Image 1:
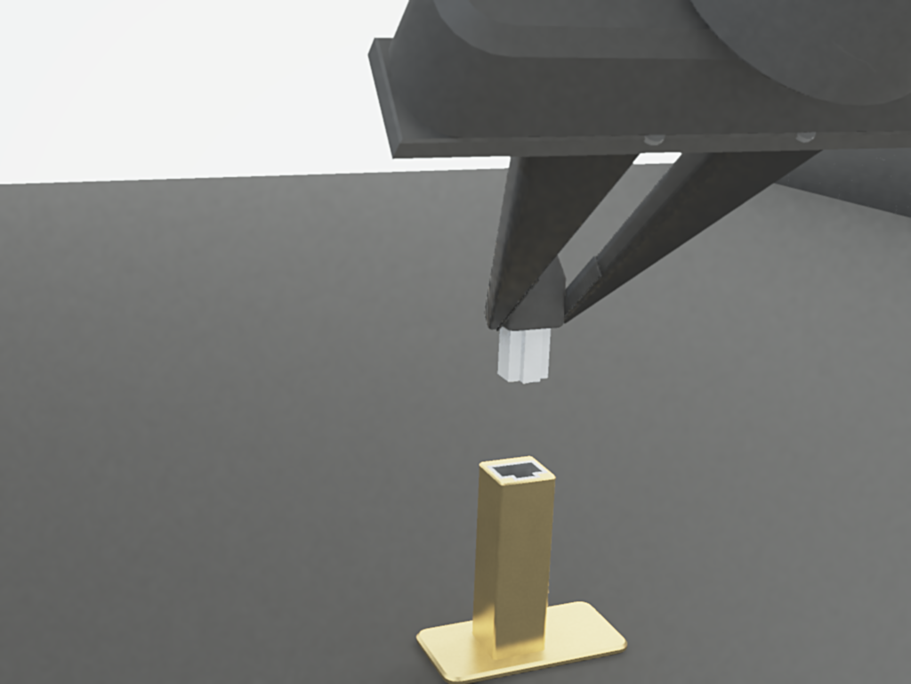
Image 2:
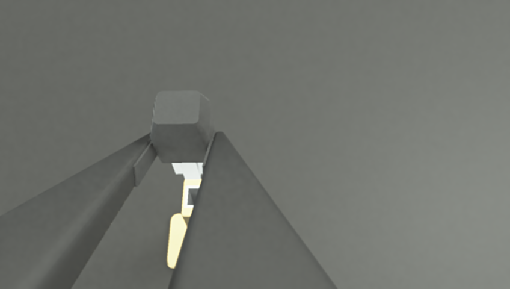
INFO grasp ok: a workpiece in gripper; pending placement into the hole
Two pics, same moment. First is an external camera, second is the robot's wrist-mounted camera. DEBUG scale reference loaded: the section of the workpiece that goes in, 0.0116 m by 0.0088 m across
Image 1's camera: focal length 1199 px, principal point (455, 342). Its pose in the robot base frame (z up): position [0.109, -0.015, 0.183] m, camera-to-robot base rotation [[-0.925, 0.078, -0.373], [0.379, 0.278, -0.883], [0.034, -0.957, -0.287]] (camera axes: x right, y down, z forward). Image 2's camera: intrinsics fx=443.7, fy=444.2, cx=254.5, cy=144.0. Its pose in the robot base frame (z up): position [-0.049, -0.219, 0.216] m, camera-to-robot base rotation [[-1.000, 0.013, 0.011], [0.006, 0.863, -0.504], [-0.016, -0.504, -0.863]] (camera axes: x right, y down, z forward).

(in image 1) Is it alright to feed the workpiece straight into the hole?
Yes. It's lined up and straight, so slide it straight in.

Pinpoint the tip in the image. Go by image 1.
(522, 376)

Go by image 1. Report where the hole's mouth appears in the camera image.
(517, 469)

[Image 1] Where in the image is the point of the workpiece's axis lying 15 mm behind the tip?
(525, 322)

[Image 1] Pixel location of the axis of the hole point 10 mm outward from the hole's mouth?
(518, 435)

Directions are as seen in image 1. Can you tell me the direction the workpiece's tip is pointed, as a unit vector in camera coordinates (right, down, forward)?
[-0.04, 0.96, 0.29]

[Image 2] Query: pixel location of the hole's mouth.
(203, 196)

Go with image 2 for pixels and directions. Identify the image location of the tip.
(194, 165)

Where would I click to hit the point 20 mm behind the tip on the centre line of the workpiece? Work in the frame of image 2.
(185, 134)

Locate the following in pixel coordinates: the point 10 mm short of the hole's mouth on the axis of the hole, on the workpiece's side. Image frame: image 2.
(200, 185)

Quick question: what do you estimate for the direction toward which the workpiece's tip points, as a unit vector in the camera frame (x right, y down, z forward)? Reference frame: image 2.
[0.01, 0.50, 0.86]

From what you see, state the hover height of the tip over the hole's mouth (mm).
26.9

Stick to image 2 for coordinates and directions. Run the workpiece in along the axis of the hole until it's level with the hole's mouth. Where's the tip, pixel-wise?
(203, 197)

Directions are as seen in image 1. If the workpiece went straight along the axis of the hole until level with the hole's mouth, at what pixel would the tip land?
(517, 469)
